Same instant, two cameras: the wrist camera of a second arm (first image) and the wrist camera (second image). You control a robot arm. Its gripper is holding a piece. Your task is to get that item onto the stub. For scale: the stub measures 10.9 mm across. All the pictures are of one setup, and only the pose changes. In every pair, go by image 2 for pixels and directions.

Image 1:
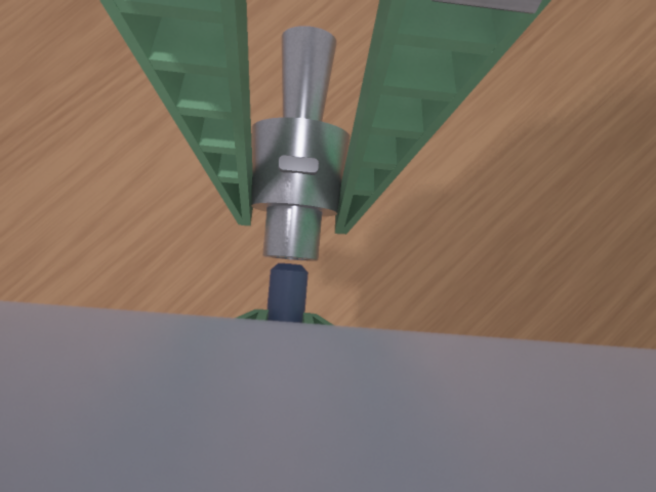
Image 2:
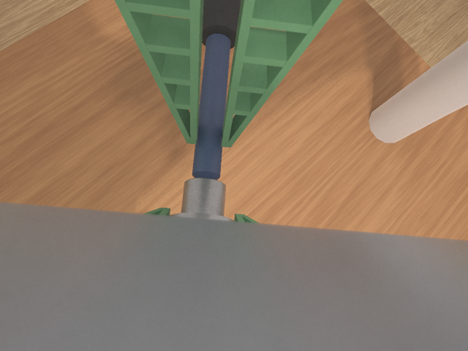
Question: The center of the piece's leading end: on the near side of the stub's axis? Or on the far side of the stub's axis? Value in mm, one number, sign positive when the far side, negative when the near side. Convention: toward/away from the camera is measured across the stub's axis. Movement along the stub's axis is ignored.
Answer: 0

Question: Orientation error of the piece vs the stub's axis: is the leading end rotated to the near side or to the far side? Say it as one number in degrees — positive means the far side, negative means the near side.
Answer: 0

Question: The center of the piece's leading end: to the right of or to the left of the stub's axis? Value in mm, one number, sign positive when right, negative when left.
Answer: 0

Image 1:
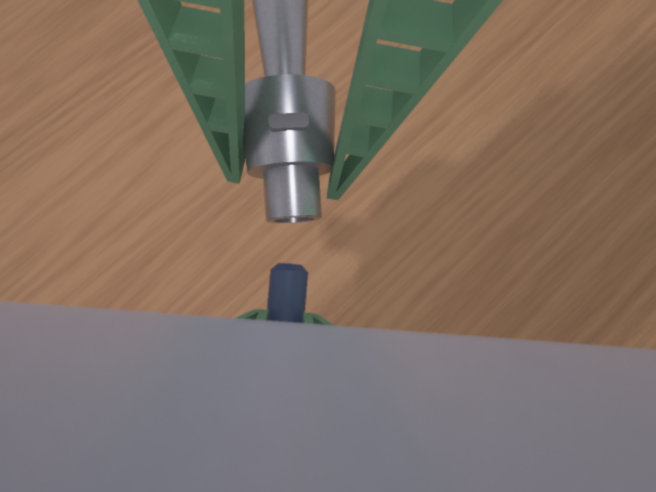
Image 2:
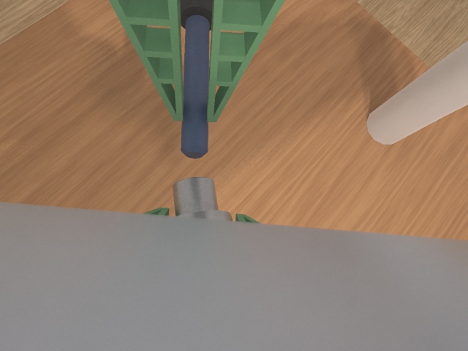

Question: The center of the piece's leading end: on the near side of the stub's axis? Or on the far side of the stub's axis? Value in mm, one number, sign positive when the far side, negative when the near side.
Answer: -2

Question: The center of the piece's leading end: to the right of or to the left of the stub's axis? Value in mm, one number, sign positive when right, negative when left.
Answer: 0

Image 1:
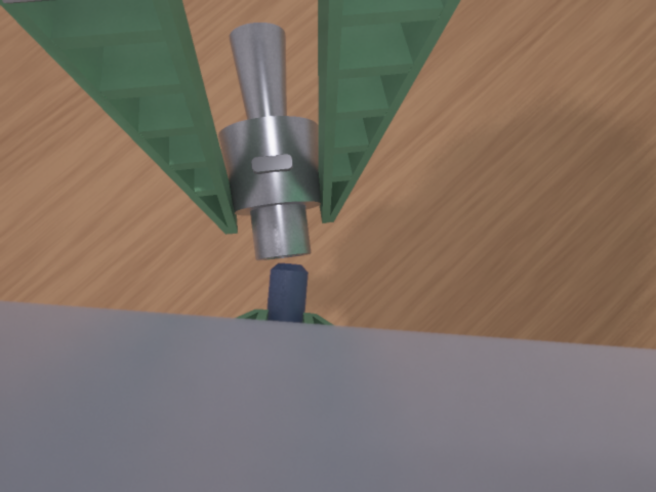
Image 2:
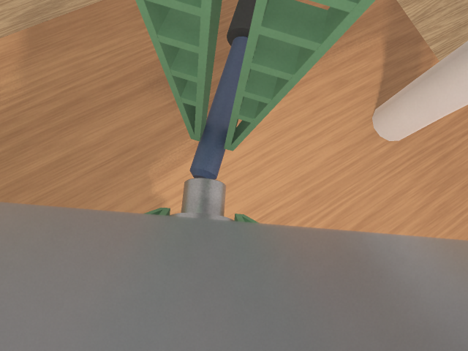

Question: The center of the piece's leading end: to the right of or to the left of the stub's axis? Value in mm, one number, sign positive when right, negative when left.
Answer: +2

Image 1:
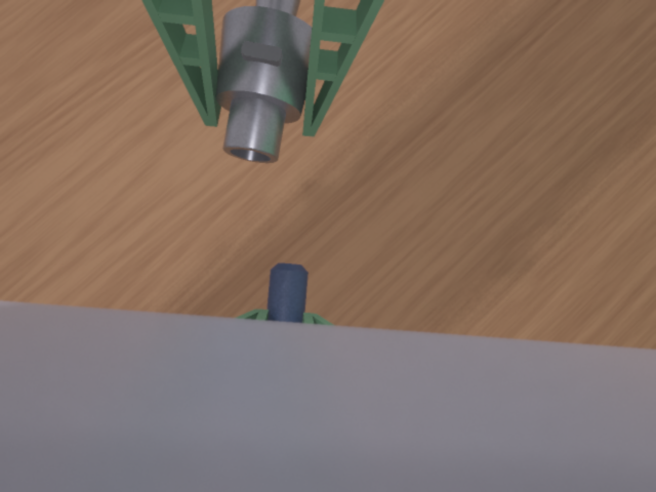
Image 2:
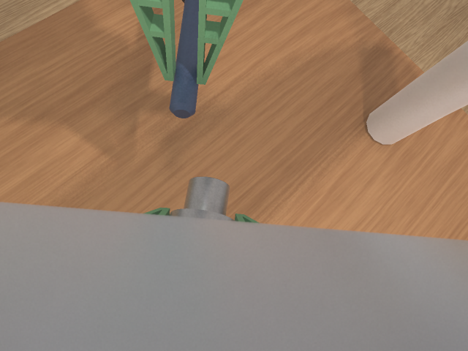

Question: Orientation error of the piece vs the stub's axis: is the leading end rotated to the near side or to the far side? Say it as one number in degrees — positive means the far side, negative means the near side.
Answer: 0

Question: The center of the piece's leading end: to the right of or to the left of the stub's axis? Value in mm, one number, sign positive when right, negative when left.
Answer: +14

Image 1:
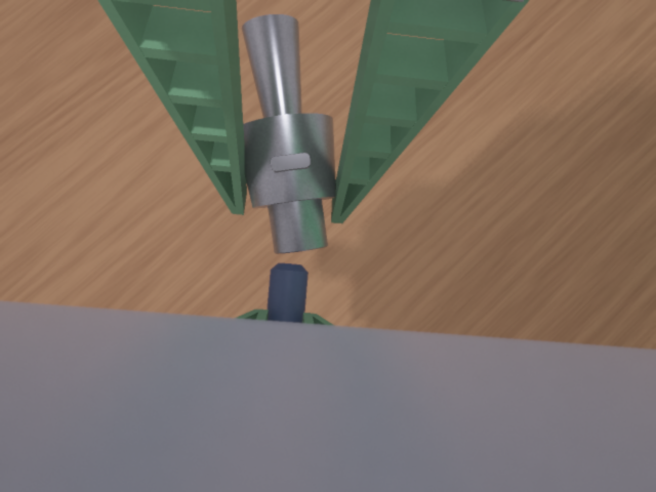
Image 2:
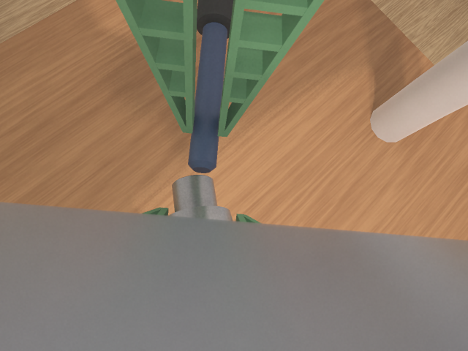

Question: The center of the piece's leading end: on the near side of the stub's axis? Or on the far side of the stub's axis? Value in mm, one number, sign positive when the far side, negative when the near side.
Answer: +4

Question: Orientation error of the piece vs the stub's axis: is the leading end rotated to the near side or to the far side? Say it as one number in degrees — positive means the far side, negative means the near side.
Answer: +7

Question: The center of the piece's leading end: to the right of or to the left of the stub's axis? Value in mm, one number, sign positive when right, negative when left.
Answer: -3
